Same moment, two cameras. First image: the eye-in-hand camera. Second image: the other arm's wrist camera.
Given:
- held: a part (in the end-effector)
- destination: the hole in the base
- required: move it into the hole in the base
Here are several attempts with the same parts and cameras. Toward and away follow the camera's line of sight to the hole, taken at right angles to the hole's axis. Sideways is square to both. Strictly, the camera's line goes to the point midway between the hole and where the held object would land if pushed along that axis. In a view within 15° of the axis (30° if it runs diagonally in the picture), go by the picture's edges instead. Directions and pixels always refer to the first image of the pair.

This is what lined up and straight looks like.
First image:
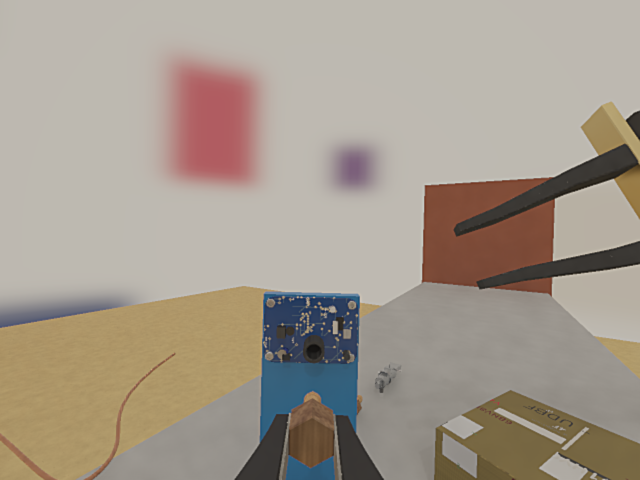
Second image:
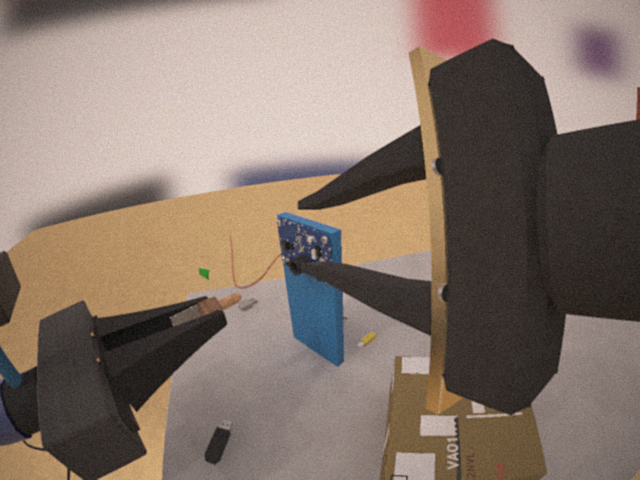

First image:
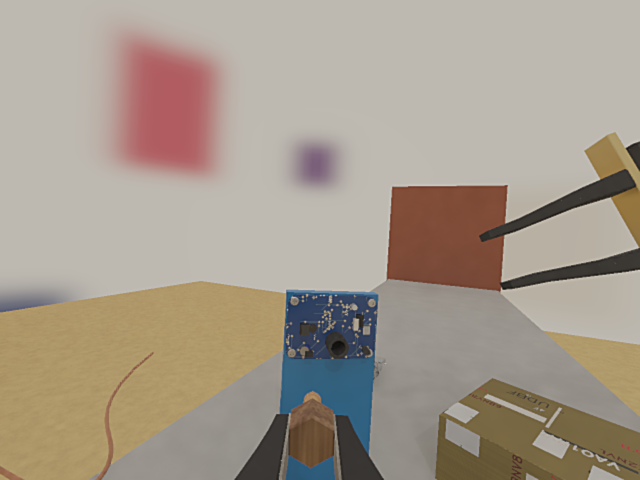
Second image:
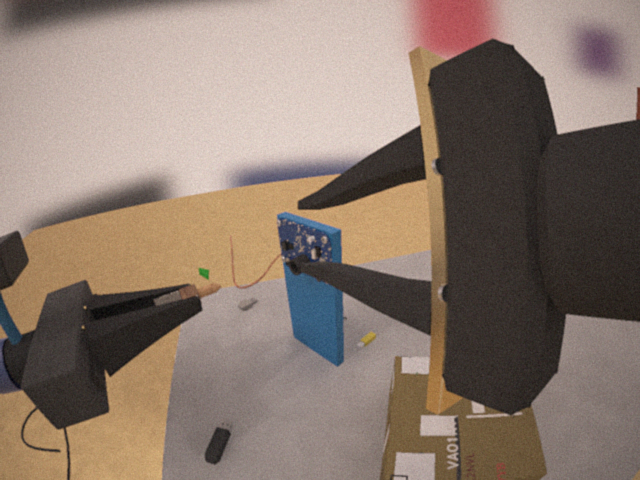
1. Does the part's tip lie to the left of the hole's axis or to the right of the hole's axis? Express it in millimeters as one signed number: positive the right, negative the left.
-27

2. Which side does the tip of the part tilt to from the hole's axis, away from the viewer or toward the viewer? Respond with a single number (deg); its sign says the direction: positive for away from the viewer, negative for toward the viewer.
4

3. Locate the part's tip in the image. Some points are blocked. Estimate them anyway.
(312, 395)

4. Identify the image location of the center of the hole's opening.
(338, 348)

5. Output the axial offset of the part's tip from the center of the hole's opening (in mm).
68

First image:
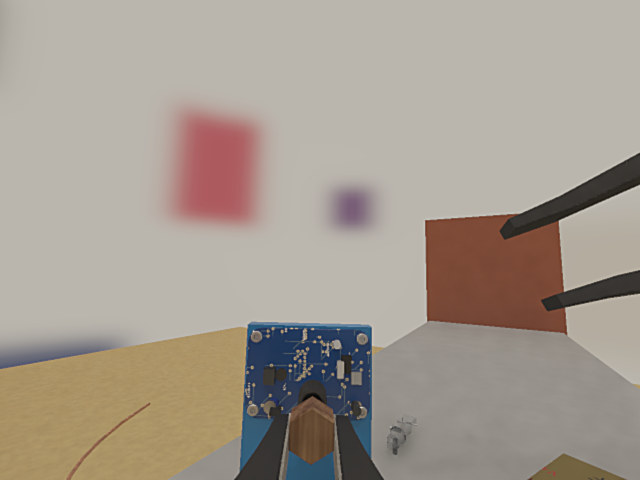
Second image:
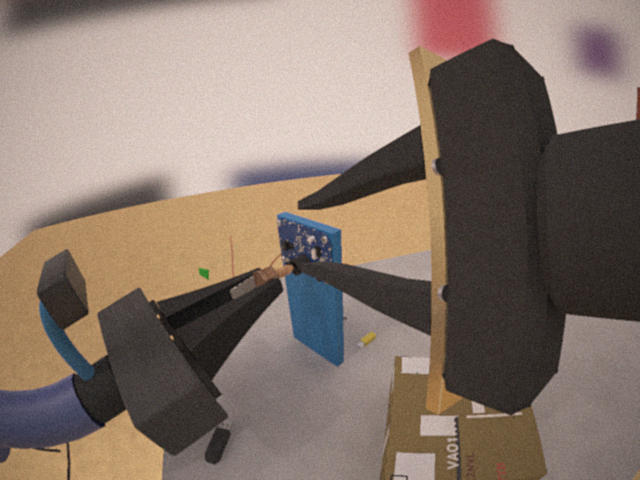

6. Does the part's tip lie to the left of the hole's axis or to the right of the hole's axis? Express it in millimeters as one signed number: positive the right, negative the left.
0

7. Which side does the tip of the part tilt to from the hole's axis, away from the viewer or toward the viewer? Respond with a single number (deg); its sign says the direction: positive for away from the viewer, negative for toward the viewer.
3

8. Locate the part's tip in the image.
(312, 403)

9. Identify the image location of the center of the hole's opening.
(312, 404)

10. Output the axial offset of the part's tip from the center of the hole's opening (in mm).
2
